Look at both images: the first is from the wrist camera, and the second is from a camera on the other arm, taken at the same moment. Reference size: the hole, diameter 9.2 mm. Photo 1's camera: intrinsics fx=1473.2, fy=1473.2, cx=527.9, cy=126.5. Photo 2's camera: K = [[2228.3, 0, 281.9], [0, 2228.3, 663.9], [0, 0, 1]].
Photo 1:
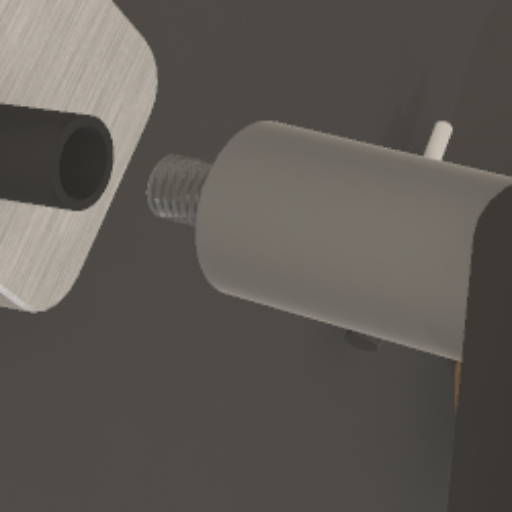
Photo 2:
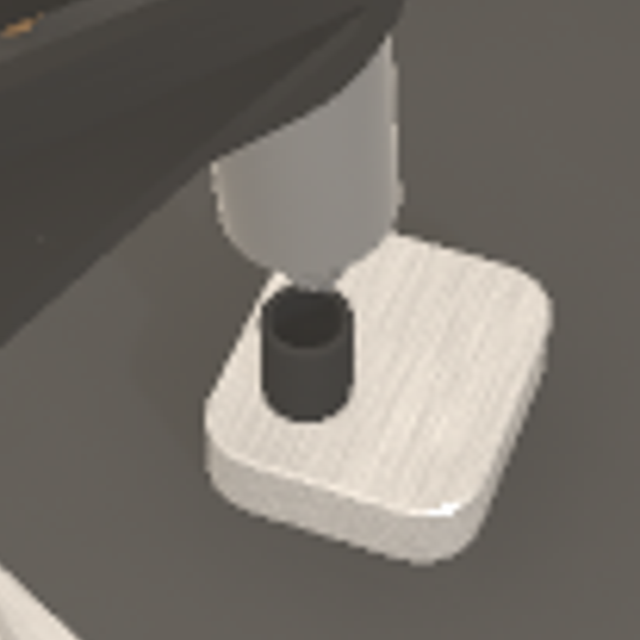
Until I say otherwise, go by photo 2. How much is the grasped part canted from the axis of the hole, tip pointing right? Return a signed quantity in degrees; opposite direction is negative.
4
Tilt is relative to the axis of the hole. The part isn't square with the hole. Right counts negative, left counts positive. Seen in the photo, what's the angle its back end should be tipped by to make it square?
-4°
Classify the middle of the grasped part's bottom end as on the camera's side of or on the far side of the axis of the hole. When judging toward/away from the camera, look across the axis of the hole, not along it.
Camera's side
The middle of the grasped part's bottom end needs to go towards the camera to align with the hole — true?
No
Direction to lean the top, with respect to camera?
Away from the camera.
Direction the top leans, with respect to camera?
Toward the camera.
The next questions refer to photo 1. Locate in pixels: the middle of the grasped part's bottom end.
[167, 185]
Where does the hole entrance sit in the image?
[83, 163]
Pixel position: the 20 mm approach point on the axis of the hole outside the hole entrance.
[223, 183]
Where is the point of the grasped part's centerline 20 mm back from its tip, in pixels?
[304, 221]
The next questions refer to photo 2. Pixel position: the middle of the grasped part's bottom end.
[315, 264]
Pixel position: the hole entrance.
[306, 319]
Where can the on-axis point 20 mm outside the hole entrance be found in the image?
[306, 210]
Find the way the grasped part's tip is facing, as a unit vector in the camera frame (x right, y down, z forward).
[0.08, 0.42, 0.91]
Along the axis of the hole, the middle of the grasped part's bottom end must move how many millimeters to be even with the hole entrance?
12 mm
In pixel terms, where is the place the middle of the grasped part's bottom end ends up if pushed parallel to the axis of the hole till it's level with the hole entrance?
[315, 326]
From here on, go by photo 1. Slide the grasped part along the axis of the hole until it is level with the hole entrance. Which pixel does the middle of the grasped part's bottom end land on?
[87, 173]
